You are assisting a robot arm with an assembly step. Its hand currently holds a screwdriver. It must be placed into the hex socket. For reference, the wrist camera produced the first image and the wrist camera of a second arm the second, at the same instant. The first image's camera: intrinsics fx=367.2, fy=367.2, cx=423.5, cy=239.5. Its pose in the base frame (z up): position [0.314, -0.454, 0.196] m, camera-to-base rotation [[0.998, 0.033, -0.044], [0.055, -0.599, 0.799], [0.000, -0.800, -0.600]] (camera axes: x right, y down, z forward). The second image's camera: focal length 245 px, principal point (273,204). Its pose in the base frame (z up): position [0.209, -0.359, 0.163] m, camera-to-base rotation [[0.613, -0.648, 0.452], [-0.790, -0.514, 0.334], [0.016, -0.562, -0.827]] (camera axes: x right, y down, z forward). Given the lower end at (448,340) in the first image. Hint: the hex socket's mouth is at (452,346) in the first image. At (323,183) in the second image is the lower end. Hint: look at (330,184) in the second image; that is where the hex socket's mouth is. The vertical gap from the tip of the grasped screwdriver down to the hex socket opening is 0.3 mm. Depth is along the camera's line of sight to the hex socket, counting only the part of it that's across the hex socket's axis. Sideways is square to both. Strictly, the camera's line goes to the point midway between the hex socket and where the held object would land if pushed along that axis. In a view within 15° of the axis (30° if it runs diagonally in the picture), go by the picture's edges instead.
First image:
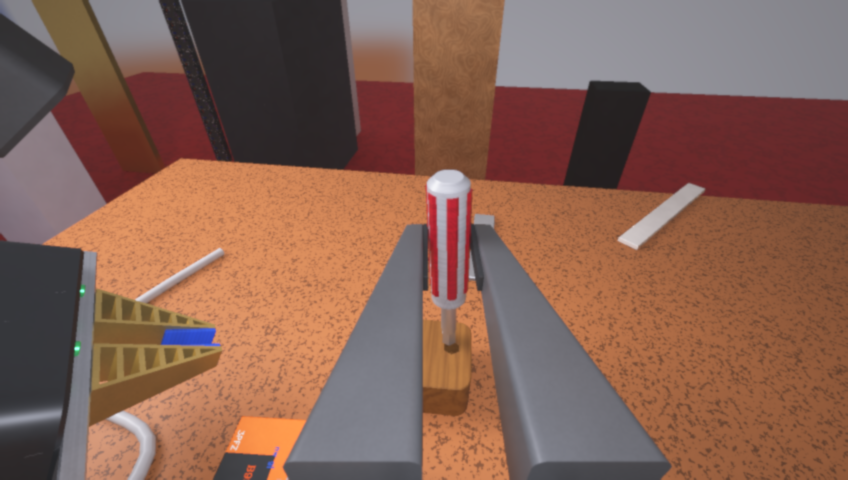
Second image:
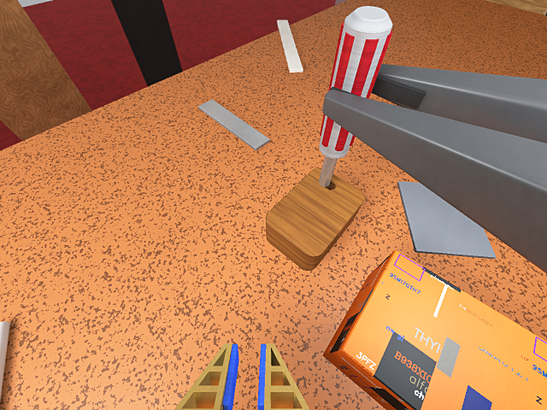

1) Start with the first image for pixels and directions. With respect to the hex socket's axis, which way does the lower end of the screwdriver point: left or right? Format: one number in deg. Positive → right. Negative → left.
2
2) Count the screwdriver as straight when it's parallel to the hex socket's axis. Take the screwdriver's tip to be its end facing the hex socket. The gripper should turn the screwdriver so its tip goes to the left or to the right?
So the tip goes to the left.
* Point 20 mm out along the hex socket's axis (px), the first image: (453,323)
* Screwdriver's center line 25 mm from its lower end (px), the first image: (448,309)
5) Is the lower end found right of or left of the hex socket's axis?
Left
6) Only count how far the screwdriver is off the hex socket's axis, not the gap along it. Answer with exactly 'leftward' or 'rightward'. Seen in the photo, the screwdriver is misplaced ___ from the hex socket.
leftward
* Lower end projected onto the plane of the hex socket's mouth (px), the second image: (323,183)
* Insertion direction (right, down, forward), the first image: [0.00, 0.80, 0.60]
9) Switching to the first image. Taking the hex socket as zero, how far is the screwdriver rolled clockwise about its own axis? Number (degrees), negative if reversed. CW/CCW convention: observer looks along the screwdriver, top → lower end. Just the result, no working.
-6
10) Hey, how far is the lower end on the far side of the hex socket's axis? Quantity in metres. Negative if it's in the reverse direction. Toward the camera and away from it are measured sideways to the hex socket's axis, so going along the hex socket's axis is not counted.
0.0042
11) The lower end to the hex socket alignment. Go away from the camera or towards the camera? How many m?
0.0042 m towards
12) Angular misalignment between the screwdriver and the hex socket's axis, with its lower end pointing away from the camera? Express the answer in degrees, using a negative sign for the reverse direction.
0
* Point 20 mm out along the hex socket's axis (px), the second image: (336,165)
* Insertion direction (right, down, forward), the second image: [-0.02, 0.56, 0.83]
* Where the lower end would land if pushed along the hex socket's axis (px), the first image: (448,340)
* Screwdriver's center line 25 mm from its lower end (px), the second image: (330,159)
